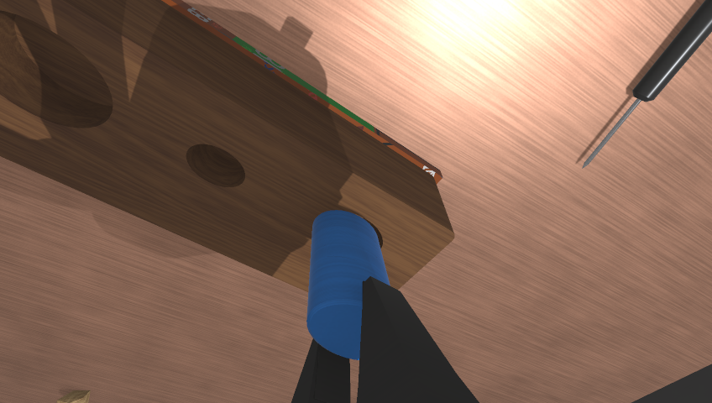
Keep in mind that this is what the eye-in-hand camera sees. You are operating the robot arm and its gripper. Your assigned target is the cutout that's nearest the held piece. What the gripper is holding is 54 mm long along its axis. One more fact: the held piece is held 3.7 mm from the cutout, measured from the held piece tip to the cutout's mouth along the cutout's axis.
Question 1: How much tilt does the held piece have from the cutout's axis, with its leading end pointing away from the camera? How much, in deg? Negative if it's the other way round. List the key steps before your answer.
Leading end at (345, 234)
50 mm back along its center line: (355, 324)
If it were straight, that would be at (342, 342)
The difference has a component of 16.3 px towards the camera
At about 2.11 px/mm, that's 16.3 / 2.11 = 7.7 mm
Its rear end leans asin(7.7 / 50) = 9° that way, so its leading end points away from the camera
Final answer: 9
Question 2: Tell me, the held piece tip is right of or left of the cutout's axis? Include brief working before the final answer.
Leading end at (345, 234), cutout at (348, 235)
Gap along the axis ≈ 3.7 mm
Pushed straight in, it lands at (345, 228)
Its miss has a component of 3.1 px left
Scale that way ≈ 2.37 px/mm
Offset = 3.1 / 2.37 = 1.3 mm
Final answer: left
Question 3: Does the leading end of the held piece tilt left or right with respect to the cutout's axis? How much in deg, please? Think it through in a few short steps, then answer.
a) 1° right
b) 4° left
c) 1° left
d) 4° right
Leading end at (345, 234)
50 mm back along its center line: (355, 324)
If it were straight, that would be at (342, 342)
The difference has a component of 12.1 px right
At about 3.45 px/mm, that's 12.1 / 3.45 = 3.5 mm
Its rear end leans asin(3.5 / 50) = 4° that way, so its leading end points left
Final answer: b
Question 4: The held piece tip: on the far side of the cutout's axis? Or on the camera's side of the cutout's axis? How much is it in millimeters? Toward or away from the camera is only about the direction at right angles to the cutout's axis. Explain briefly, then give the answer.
Leading end at (345, 234), cutout at (348, 235)
Gap along the axis ≈ 3.7 mm
Pushed straight in, it lands at (345, 228)
Its miss has a component of 7.4 px towards the camera
Scale that way ≈ 1.83 px/mm
Offset = 7.4 / 1.83 = 4.0 mm
Final answer: 4.0 mm to the camera's side
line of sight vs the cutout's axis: 40°
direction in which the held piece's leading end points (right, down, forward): [-0.07, -0.44, 0.90]
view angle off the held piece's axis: 31°
